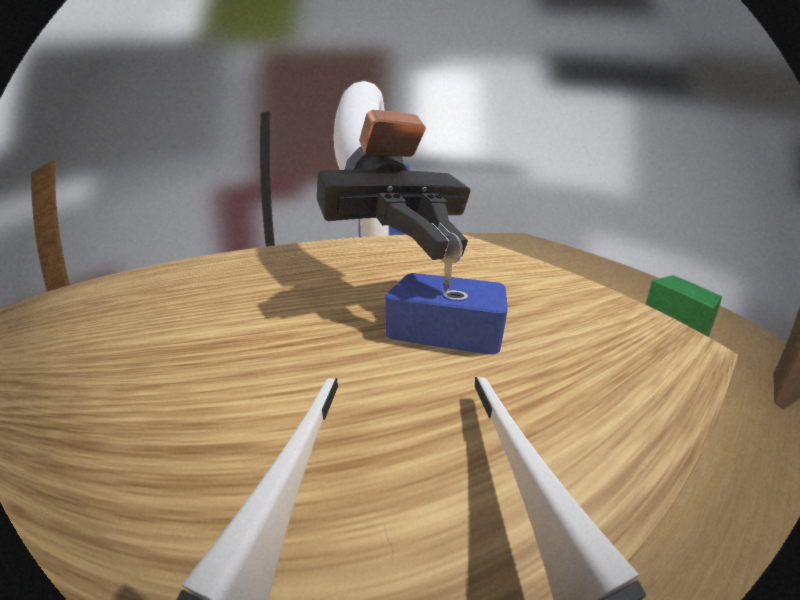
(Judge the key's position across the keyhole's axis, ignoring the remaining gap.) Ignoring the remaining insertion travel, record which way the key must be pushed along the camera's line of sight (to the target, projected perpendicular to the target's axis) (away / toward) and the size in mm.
Toward, 4 mm
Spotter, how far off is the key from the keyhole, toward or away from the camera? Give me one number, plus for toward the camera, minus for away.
-4 mm
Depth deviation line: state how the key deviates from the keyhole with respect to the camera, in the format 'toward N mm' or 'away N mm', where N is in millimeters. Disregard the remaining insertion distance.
away 4 mm
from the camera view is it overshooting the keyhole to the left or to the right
to the left
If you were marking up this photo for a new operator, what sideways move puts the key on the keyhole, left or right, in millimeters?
Right, 7 mm
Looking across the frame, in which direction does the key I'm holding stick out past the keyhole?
To the left.
